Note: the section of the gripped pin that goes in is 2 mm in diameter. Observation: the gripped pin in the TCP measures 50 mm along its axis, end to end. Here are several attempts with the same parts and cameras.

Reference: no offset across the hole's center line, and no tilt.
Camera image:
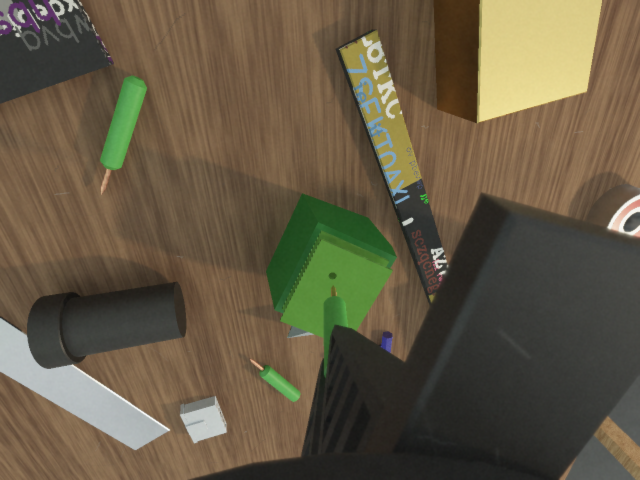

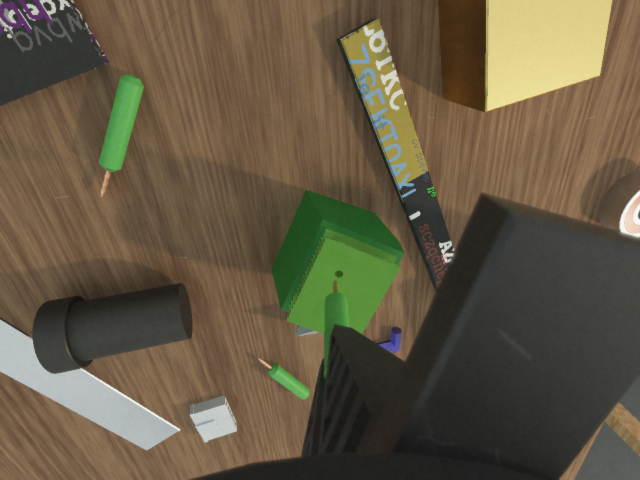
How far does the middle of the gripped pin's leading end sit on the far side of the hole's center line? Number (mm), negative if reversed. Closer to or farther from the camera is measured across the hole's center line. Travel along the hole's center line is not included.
-0.3

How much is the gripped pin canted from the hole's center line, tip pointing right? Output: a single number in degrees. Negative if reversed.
0.8

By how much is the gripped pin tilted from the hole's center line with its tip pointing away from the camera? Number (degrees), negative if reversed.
-2.2

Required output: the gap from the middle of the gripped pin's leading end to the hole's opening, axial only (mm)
5.2 mm
